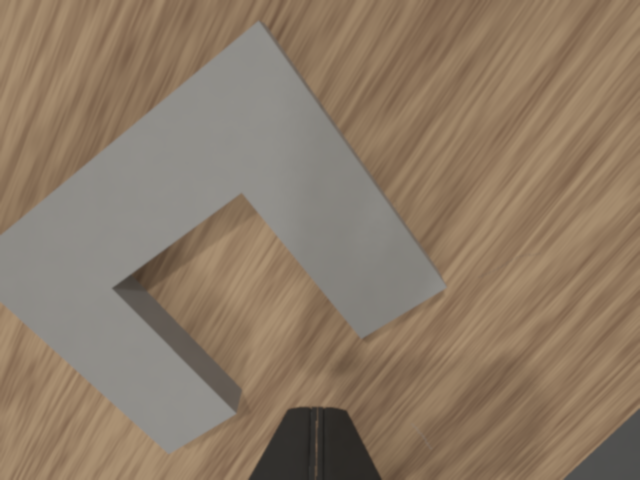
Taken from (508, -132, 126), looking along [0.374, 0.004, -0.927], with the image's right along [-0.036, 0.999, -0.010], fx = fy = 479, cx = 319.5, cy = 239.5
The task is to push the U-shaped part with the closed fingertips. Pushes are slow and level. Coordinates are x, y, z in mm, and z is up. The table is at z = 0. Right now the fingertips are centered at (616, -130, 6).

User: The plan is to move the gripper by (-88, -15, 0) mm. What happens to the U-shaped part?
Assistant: It slides, and turns counterclockwise by about 30° (seen from above).
